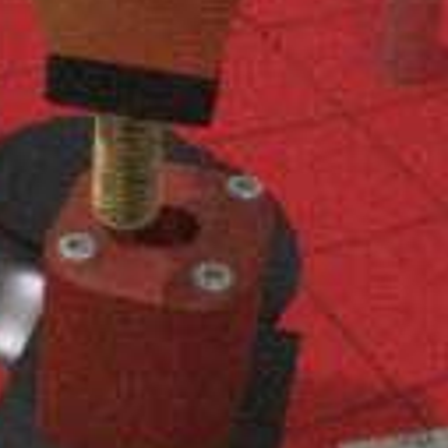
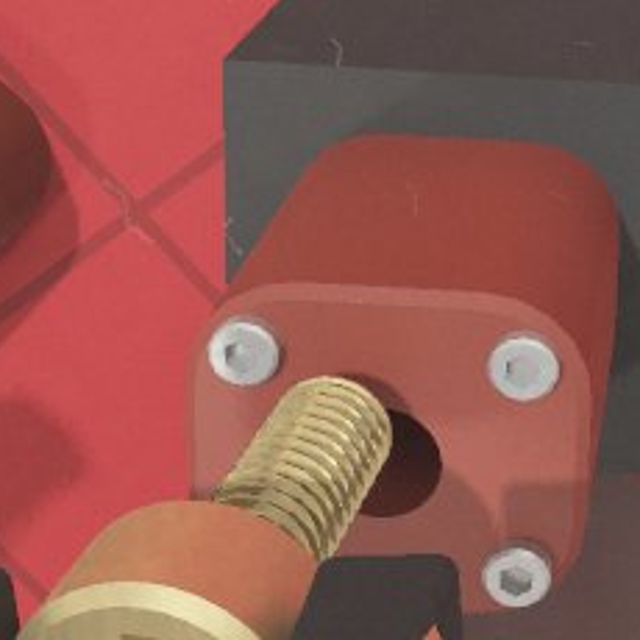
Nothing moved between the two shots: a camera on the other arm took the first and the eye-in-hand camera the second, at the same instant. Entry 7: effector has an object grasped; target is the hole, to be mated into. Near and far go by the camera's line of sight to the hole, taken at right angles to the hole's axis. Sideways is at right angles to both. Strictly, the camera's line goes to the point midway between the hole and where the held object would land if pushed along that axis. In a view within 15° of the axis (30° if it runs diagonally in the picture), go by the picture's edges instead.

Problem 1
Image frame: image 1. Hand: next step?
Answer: Swing the object's tail end 5.8 degrees away from the viewer, pivoting on its tip. Shift the object 5.9 mm to the right and 1.7 mm away from the viewer. Then guide it straight in.
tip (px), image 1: (125, 207)
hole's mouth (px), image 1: (164, 225)
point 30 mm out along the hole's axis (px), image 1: (183, 48)
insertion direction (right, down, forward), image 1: [-0.05, 0.86, 0.52]
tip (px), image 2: (335, 427)
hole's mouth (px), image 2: (379, 463)
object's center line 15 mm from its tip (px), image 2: (265, 537)
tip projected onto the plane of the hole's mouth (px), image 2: (346, 403)
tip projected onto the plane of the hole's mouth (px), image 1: (123, 228)
